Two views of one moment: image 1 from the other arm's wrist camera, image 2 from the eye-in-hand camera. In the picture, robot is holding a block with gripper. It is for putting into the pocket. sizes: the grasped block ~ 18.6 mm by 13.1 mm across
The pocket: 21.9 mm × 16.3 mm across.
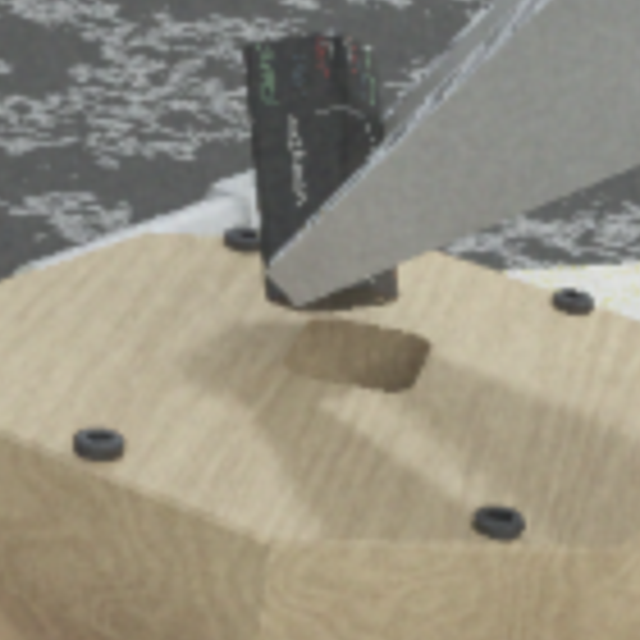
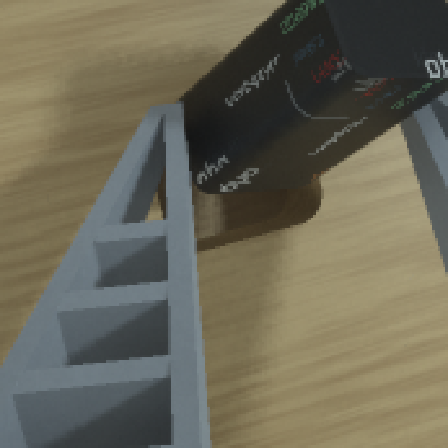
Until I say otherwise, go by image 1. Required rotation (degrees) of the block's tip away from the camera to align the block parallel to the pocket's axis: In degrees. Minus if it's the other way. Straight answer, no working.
+28
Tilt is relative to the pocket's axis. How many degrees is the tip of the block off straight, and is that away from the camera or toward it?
28°, toward the camera
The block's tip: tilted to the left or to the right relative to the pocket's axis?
Right
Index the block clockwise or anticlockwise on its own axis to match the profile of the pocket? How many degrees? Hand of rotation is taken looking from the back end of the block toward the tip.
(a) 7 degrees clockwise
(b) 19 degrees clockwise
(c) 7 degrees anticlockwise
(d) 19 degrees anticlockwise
c
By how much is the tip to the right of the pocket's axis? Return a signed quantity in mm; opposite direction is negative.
-4.0
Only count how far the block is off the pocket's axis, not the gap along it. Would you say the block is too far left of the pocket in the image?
Yes
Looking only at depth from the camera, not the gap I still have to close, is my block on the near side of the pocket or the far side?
It's on the far side.
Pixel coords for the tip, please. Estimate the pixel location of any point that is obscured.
(333, 302)
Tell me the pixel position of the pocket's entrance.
(359, 353)
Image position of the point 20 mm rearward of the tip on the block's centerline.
(319, 141)
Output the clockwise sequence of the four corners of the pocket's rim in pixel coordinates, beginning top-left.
(312, 312), (436, 336), (409, 397), (277, 371)
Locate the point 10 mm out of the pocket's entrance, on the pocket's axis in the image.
(369, 278)
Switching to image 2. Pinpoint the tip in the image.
(241, 144)
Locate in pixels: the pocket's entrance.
(237, 176)
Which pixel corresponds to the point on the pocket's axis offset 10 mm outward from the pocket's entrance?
(256, 175)
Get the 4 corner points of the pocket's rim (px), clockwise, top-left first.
(143, 135), (298, 97), (329, 216), (172, 259)
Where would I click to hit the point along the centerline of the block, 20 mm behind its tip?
(335, 71)
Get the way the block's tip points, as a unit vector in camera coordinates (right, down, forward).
[-0.51, 0.51, 0.69]
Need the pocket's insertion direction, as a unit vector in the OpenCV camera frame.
[-0.21, 0.18, 0.96]
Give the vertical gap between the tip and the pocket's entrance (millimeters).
6.0
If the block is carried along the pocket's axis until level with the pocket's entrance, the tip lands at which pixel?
(230, 146)
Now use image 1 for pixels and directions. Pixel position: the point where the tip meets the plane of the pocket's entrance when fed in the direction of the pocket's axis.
(327, 347)
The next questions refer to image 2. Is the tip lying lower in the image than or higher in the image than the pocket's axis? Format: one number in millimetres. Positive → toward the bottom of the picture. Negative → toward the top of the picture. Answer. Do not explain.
-3.9
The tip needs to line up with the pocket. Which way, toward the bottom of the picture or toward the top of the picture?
Down
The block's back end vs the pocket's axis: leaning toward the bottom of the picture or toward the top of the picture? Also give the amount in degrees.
22 degrees up
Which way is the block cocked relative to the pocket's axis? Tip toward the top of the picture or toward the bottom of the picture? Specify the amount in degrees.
22 degrees down
